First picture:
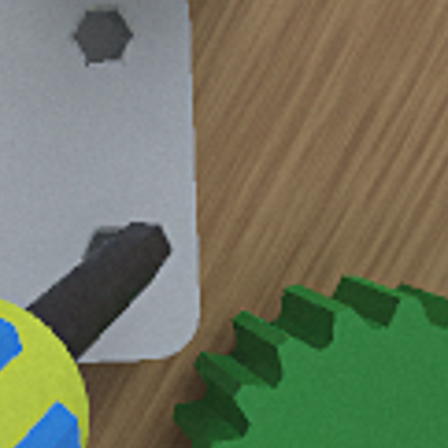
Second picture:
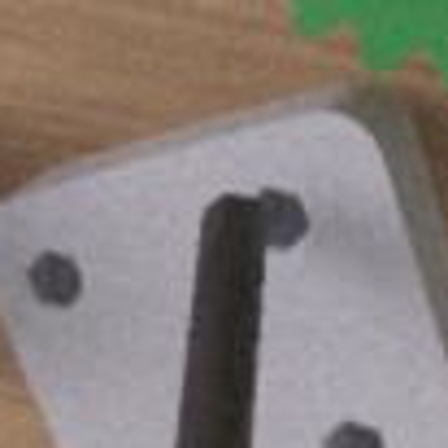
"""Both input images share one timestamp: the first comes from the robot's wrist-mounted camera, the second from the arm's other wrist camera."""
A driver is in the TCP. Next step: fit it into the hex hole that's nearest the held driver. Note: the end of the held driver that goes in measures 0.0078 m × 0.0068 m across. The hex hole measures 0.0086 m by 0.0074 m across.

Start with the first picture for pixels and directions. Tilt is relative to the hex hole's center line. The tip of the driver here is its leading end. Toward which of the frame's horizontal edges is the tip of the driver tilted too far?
Toward the top edge
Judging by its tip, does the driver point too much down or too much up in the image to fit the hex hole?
up
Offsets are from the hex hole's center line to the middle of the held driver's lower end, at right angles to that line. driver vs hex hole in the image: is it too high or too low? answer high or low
high
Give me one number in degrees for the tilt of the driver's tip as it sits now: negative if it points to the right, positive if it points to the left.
-24°
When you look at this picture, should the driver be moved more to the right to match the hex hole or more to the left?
left
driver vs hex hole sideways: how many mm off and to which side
3.4 mm, right
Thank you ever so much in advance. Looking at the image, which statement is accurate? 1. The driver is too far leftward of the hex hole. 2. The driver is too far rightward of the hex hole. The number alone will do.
2
